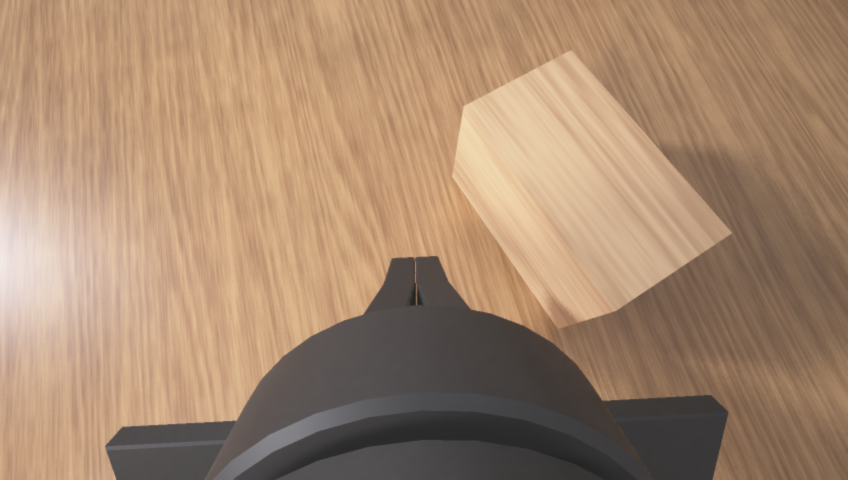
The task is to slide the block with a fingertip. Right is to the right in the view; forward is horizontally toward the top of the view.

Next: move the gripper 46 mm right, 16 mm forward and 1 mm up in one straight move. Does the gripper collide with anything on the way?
Yes

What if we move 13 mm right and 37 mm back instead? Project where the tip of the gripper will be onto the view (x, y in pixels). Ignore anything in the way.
(447, 371)

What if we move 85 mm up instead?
(411, 192)

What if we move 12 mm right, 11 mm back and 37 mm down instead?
(440, 314)

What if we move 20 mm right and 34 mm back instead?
(465, 361)

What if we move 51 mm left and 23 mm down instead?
(307, 287)

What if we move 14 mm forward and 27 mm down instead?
(416, 261)
